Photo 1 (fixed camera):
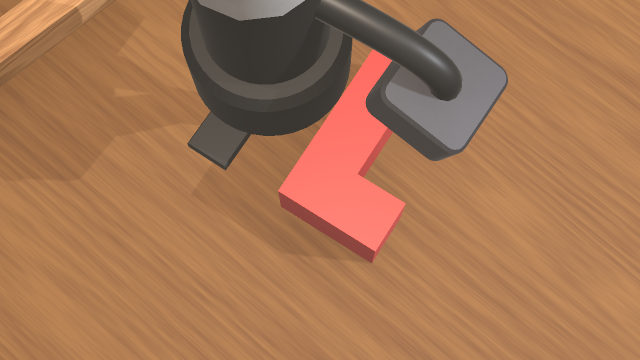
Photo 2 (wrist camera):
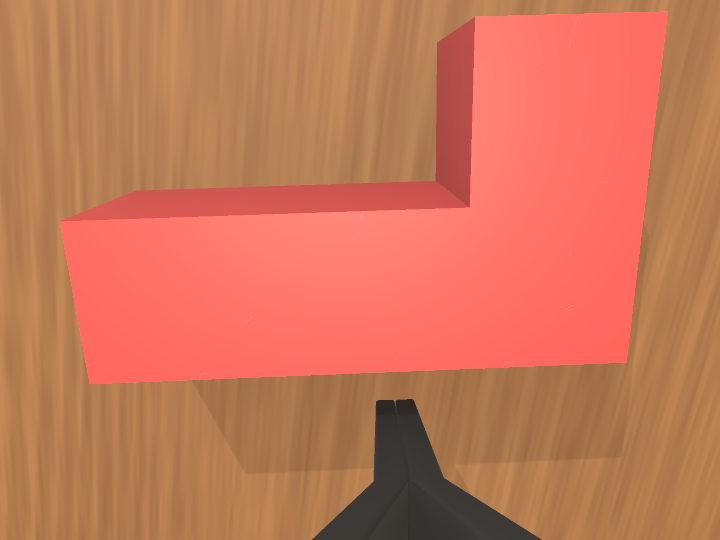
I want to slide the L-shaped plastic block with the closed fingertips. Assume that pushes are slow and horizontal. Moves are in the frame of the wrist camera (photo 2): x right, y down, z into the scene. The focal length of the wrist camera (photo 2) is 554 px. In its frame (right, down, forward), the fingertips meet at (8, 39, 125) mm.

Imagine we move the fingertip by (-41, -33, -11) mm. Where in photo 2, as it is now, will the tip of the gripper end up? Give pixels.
(200, 302)

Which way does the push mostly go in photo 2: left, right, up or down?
left

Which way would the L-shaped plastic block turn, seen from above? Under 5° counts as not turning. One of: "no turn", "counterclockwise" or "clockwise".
clockwise
